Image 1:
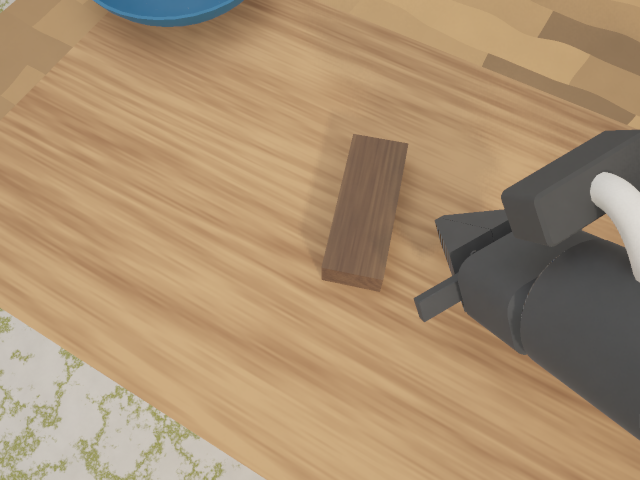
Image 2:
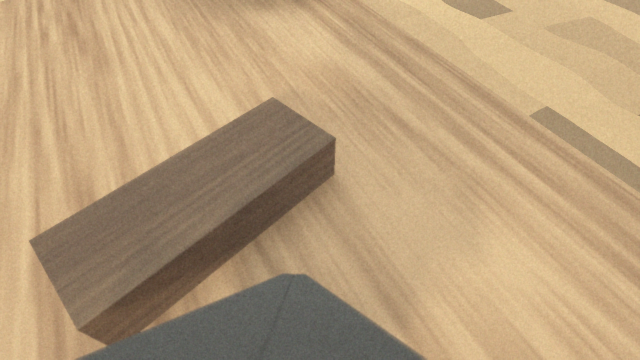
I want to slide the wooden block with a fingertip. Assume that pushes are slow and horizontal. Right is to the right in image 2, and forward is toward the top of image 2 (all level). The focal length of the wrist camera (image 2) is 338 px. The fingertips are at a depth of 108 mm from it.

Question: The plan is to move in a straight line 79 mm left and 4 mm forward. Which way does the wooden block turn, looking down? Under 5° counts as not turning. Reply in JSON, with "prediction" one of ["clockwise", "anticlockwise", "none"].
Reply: {"prediction": "clockwise"}

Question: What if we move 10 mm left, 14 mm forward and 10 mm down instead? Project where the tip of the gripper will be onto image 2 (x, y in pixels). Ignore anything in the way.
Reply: (272, 269)
